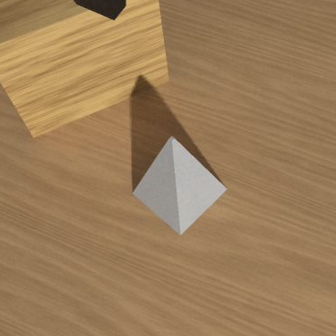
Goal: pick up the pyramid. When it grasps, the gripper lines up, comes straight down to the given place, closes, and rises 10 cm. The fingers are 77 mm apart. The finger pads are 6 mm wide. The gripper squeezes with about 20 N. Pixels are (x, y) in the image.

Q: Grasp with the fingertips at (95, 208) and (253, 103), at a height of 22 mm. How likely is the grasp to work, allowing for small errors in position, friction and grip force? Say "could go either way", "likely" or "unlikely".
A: likely
